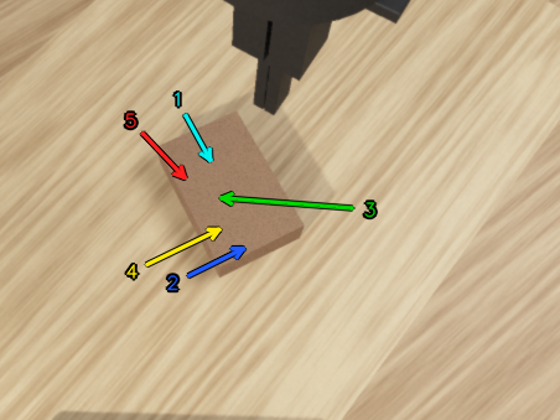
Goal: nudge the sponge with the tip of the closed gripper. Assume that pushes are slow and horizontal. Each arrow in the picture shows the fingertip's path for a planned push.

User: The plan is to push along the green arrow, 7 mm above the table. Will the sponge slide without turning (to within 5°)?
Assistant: No.
